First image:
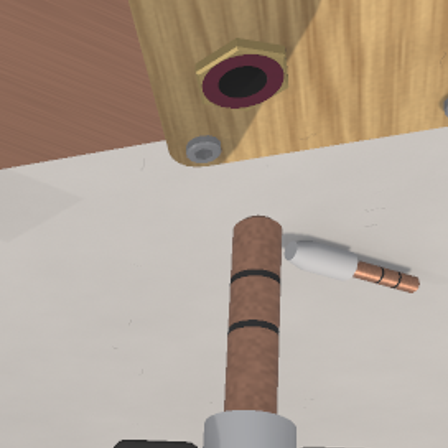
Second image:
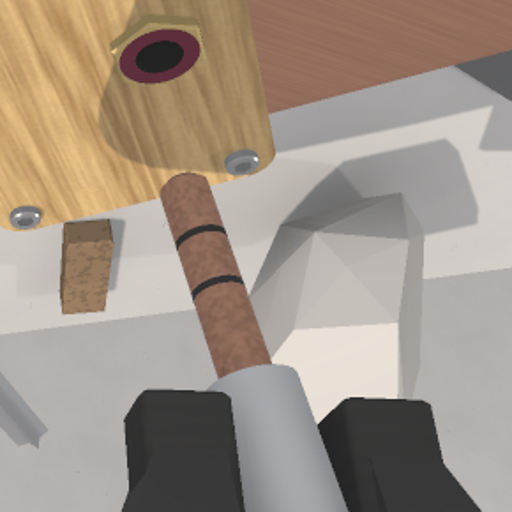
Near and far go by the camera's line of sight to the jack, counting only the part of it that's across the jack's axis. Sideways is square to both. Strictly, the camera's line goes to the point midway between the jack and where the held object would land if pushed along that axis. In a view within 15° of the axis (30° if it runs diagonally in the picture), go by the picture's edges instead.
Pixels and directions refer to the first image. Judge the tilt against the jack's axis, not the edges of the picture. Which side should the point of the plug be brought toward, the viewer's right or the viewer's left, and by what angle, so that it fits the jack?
The viewer's left, 6°
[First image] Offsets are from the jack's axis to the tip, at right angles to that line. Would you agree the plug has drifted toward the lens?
No
